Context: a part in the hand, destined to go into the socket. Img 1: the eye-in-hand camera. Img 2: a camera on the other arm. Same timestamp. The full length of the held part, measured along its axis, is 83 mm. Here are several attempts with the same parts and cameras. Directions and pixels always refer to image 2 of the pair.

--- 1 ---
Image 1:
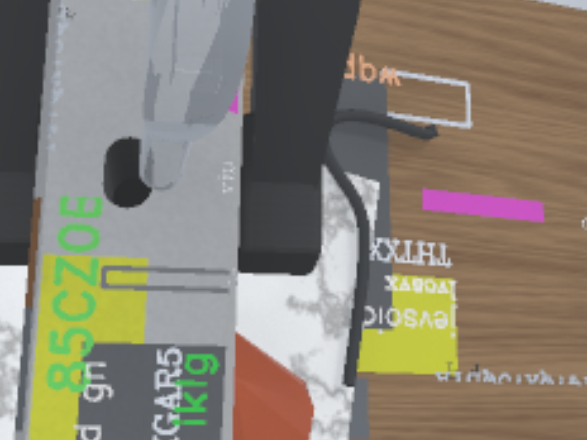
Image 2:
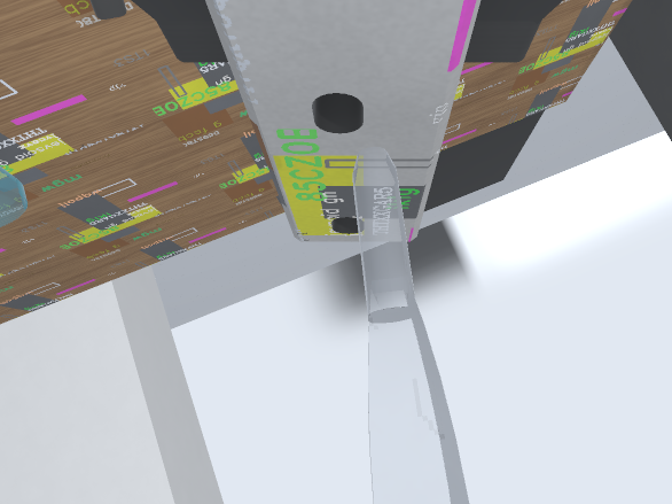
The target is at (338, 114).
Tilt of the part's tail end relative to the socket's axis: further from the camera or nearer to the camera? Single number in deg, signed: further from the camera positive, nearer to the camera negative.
-1

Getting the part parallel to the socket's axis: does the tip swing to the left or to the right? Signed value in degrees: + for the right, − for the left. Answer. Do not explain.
6

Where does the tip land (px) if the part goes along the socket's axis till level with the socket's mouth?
(371, 117)

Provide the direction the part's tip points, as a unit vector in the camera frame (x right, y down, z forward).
[-0.11, -0.93, 0.34]

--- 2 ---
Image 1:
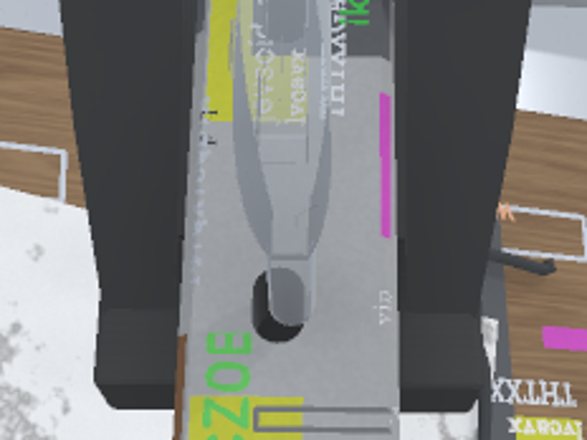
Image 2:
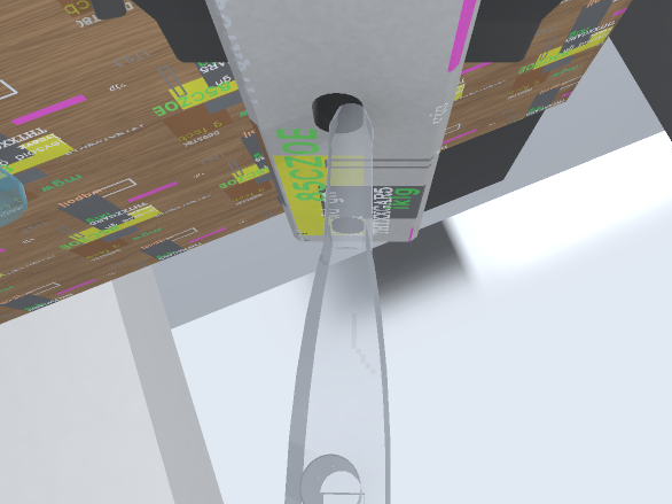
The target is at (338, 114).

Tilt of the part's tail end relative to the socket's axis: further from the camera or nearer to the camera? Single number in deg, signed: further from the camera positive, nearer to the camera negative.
-7

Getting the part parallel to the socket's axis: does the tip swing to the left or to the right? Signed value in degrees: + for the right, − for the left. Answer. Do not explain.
-1

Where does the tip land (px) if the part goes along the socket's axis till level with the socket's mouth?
(351, 114)

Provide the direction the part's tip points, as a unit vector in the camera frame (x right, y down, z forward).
[0.01, -0.89, 0.45]

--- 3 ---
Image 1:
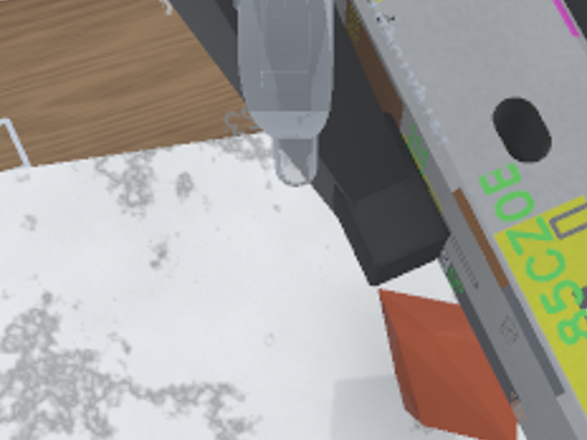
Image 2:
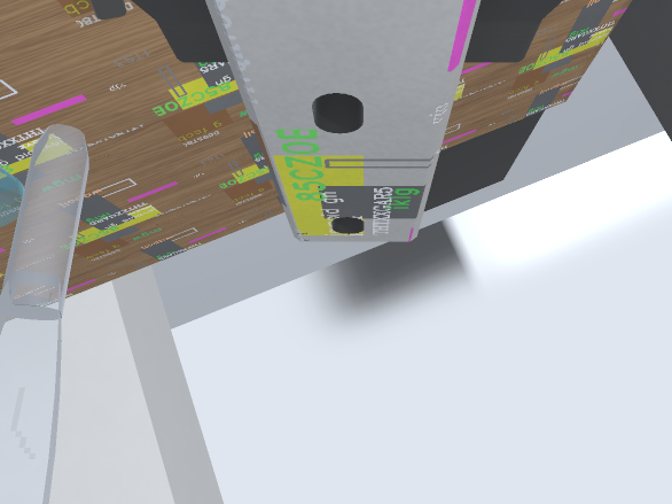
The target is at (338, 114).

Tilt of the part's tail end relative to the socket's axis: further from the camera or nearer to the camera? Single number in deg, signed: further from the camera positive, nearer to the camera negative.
0

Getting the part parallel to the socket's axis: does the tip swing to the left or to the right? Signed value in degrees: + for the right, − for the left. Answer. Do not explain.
0

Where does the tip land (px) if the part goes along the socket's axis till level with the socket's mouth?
(76, 86)

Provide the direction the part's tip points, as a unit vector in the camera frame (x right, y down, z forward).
[0.00, -0.94, 0.33]

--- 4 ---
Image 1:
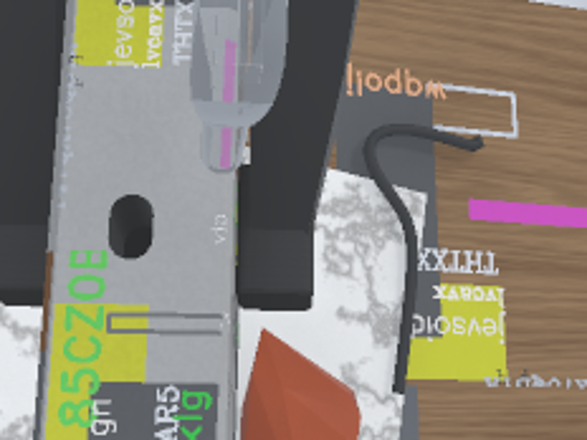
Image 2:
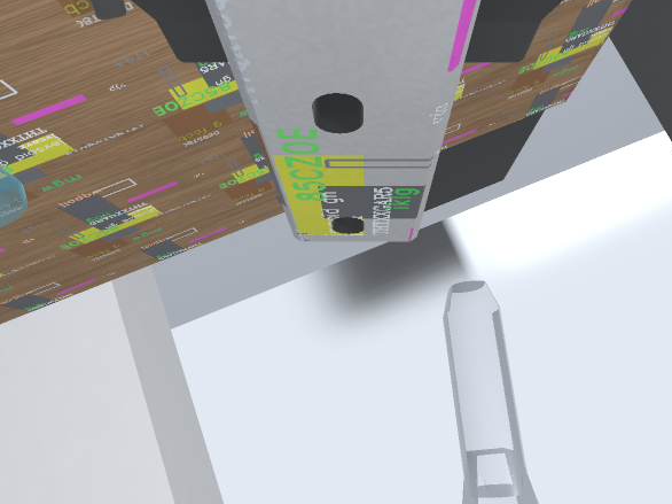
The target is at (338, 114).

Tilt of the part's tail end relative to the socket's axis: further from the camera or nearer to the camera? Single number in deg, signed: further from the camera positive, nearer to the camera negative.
2

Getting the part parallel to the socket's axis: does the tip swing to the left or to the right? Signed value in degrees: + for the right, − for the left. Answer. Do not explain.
5

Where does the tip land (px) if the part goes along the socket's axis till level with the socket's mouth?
(454, 97)

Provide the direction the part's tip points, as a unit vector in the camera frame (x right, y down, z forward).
[-0.09, -0.95, 0.31]

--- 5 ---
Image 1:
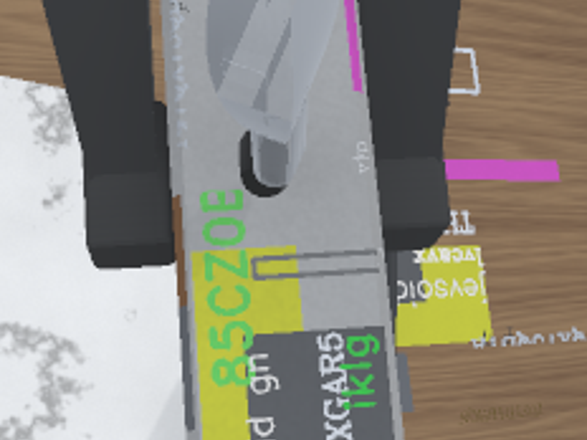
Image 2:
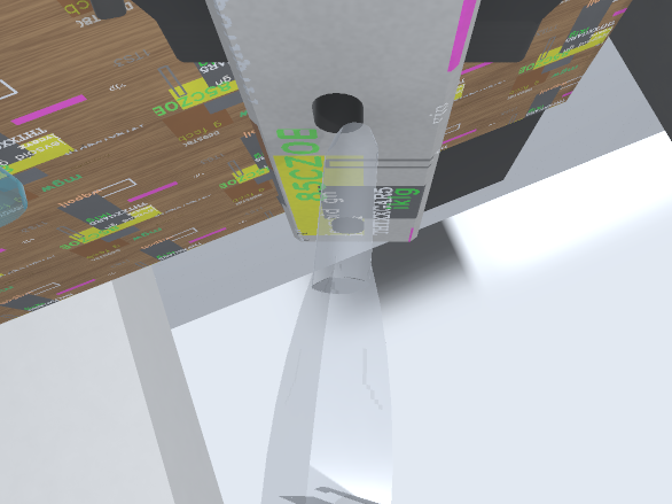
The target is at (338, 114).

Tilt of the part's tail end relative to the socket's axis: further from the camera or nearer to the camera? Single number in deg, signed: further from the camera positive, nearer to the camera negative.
0

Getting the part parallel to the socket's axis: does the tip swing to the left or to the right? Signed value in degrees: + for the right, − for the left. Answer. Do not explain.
-4

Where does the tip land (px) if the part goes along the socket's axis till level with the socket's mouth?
(352, 118)

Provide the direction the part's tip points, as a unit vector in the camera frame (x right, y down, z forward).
[0.07, -0.94, 0.34]
